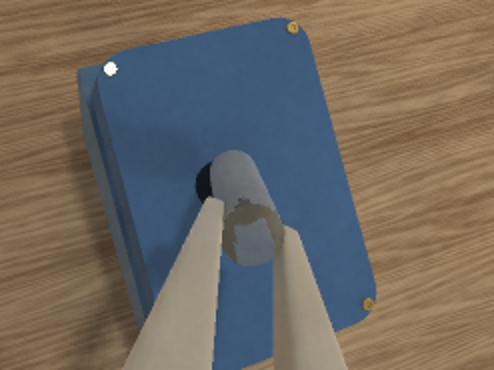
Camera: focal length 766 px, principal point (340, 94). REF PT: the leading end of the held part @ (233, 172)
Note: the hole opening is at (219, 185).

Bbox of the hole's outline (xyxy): [195, 161, 243, 209]
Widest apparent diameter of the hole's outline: 49 px
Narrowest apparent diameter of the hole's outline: 47 px
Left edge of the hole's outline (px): (195, 185)
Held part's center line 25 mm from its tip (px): (238, 189)
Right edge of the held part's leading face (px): (253, 173)
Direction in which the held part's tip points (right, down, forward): [-0.20, -0.11, 0.97]
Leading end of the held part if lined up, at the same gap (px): (227, 185)
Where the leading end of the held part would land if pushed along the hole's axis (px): (225, 172)
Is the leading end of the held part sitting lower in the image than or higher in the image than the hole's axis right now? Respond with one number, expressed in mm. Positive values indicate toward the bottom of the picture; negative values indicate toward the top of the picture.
-4
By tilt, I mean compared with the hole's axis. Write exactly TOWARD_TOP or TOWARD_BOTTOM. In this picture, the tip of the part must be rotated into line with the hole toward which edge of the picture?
TOWARD_BOTTOM
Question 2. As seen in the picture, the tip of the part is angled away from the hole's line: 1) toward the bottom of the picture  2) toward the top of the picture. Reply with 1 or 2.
2
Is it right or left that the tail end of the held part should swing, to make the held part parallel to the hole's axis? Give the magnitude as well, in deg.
9 deg right
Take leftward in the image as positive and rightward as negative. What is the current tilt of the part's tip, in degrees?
-9°
